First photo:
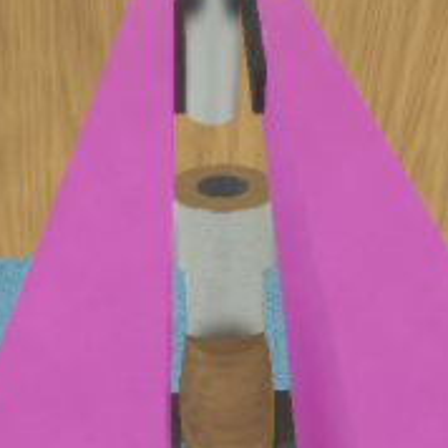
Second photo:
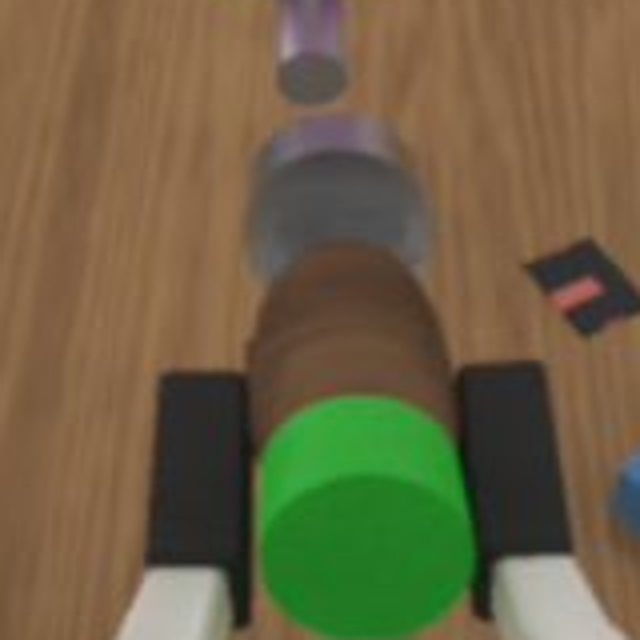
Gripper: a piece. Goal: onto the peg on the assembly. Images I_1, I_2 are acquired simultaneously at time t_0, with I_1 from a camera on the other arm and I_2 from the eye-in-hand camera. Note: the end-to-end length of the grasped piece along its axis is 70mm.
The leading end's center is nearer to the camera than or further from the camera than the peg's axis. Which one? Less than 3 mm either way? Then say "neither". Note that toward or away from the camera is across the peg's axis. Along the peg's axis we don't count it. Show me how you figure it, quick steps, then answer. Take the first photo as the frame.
The first photo: leading end at (222, 186), peg at (210, 107)
The second photo: leading end at (334, 191), peg at (311, 79)
Let g be the gap along the axis, d the offset away from the first photo's camera, and s the offset to the right in the first photo
s ≈ 2.3 mm
In the first photo it looks 13.5 mm out along the axis: 0.77 g - 0.64 d + 0.01 s = 13.5
In the second photo it looks 12.5 mm out along the axis: 0.63 g + 0.77 d - 0.09 s = 12.5
Solving: g = 18.6 mm, d = 1.3 mm
Final answer: neither
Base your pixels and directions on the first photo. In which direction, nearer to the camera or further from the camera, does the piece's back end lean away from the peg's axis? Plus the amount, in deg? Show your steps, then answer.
Leading end at (222, 186)
30 mm back along its center line: (225, 341)
If it were straight, that would be at (218, 299)
The difference has a component of 47.5 px nearer to the camera
At about 4.63 px/mm, that's 47.5 / 4.63 = 10.3 mm
Its back end leans asin(10.3 / 30) = 20° that way, so its leading end points further from the camera
Final answer: 20° nearer
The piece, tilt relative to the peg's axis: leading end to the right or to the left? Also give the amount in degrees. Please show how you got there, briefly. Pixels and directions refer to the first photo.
Leading end at (222, 186)
30 mm back along its center line: (225, 341)
If it were straight, that would be at (218, 299)
The difference has a component of 8.3 px to the right
At about 5.35 px/mm, that's 8.3 / 5.35 = 1.6 mm
Its back end leans asin(1.6 / 30) = 3° that way, so its leading end points to the left
Final answer: 3° left
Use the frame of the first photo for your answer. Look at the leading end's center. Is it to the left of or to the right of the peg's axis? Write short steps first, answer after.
Leading end at (222, 186), peg at (210, 107)
Gap along the axis ≈ 18.7 mm
Pushed straight on, it lands at (224, 103)
Its miss has a component of 14.2 px to the right
Scale that way ≈ 6.13 px/mm
Offset = 14.2 / 6.13 = 2.3 mm
Final answer: right
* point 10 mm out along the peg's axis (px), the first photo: (209, 153)
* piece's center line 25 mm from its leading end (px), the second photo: (342, 290)
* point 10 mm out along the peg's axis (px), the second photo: (311, 134)
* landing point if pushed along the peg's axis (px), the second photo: (331, 85)
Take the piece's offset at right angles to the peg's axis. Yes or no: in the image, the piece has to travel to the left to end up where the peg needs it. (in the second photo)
Yes
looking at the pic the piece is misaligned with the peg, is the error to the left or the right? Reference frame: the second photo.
to the right
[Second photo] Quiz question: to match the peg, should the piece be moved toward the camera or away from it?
Toward it
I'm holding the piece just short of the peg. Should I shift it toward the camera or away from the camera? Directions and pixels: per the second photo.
I should shift it toward the camera.
